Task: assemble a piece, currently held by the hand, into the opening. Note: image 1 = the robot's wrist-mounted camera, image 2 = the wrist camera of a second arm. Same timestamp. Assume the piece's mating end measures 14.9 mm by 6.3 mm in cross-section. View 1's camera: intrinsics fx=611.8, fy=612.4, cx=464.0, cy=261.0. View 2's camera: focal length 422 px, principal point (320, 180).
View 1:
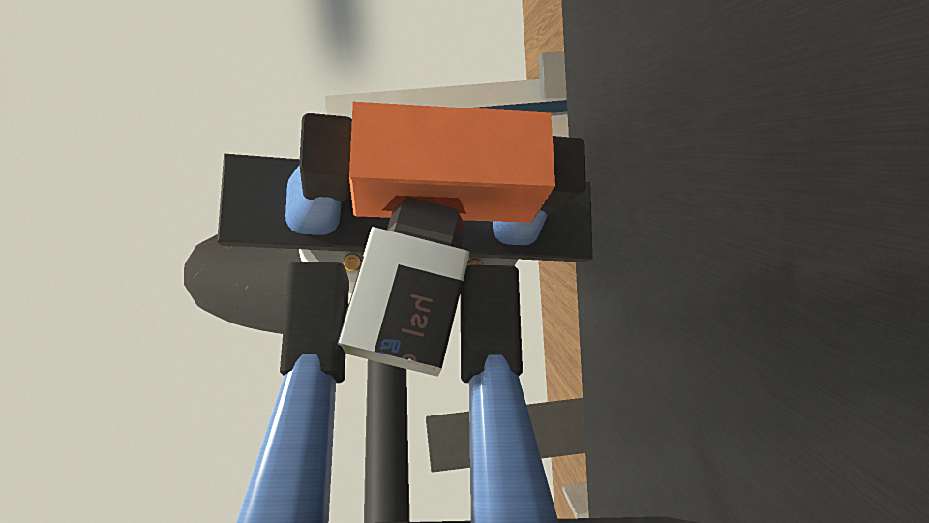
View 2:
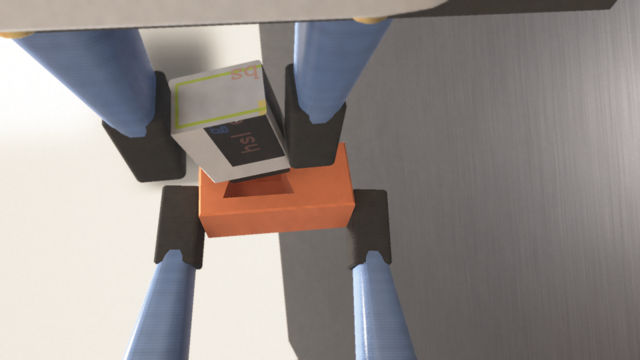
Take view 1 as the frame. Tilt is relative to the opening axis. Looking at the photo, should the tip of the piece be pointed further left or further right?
It should be pointed further left.

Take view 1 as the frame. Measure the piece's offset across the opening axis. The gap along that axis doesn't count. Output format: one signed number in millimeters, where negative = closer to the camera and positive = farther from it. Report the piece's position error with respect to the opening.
-2.6

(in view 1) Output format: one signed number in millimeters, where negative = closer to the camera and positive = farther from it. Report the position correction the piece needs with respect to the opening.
2.6

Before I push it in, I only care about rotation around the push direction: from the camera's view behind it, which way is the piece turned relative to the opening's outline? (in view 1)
Counterclockwise

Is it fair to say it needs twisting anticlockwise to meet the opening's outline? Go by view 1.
No

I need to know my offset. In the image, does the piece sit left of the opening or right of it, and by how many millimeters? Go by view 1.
Right of it, 1.1 mm
